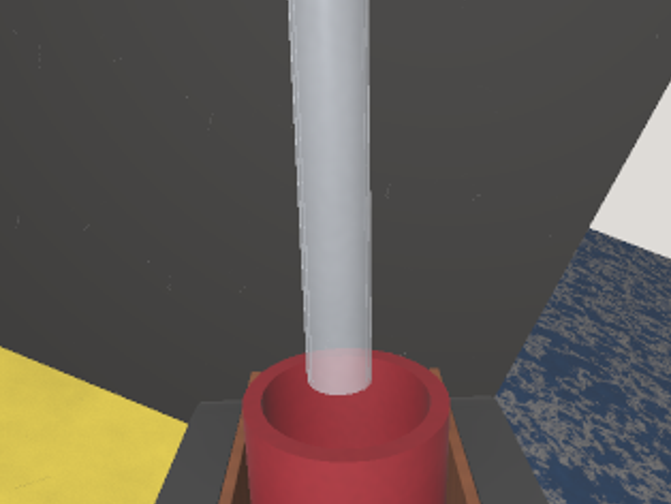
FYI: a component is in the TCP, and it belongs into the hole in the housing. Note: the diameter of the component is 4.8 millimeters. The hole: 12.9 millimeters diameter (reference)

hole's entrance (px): (345,396)
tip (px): (339,377)
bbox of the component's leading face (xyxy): [307, 361, 371, 395]
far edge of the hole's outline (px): (343,356)
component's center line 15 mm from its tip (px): (333,179)
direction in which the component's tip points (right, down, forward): [0.04, 0.94, 0.35]
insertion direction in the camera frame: [0.04, 0.94, 0.35]
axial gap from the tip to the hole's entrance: 2.1 mm
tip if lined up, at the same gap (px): (344,372)
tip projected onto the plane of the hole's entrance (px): (340,401)
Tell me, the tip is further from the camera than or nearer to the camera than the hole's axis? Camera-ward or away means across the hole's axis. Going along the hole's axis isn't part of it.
nearer
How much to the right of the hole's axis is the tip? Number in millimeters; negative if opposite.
-0.4
